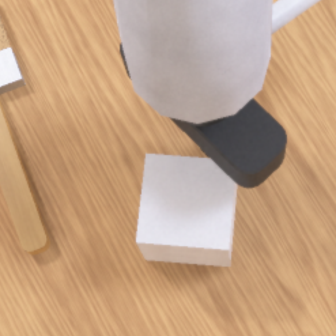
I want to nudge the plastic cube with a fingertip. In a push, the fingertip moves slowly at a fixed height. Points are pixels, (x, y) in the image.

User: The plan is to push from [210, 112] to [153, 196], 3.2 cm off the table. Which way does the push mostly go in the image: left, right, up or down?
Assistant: down

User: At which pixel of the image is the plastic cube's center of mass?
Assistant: [189, 212]

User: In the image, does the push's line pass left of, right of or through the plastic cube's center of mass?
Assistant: Left of it

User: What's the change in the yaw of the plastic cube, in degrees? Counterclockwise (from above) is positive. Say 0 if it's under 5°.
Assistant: 36
